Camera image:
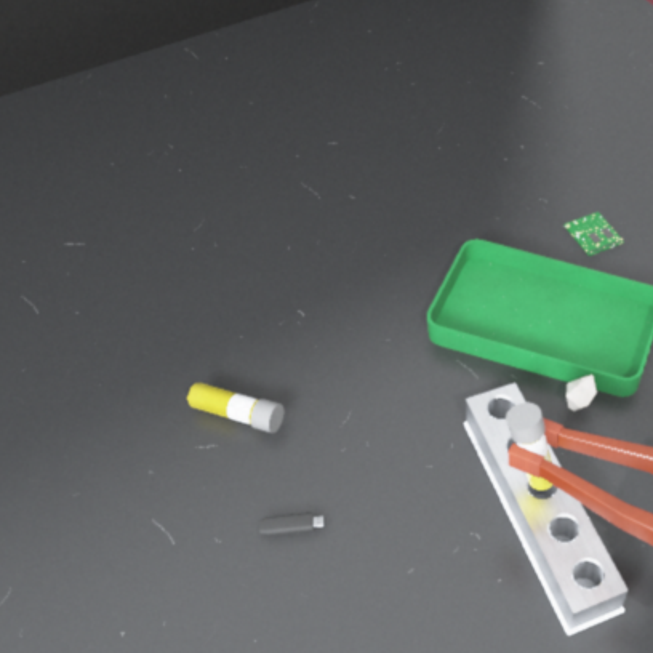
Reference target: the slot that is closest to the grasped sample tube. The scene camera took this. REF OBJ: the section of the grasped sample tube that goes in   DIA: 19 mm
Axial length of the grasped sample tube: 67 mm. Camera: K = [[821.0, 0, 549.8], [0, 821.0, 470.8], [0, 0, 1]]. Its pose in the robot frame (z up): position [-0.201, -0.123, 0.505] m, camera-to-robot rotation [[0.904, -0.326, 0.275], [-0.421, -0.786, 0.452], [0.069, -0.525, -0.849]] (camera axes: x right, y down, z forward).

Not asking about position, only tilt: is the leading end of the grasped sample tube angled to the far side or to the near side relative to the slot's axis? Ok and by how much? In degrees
5 degrees to the near side
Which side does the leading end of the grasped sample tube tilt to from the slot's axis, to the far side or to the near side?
Near side
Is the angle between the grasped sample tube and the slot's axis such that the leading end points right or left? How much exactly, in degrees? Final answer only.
14 degrees right
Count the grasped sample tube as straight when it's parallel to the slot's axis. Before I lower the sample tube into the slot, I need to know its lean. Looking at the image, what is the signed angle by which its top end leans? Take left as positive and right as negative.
14°
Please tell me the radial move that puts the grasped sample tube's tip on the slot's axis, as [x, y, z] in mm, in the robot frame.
[-0.1, 0.1, 0.0]
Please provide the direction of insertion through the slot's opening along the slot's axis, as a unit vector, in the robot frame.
[0.00, 0.00, -1.00]
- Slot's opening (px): (541, 485)
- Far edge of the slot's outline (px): (543, 473)
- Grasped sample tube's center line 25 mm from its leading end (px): (536, 457)
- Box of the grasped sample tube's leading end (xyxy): [530, 469, 554, 489]
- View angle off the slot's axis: 31 degrees
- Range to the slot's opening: 57.9 cm
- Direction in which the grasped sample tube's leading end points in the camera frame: [0.17, 0.60, 0.78]
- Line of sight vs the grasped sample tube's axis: 38 degrees
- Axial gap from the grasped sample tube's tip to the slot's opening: 9.1 mm
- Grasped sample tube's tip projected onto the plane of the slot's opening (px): (542, 486)
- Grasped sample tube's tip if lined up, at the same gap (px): (542, 479)
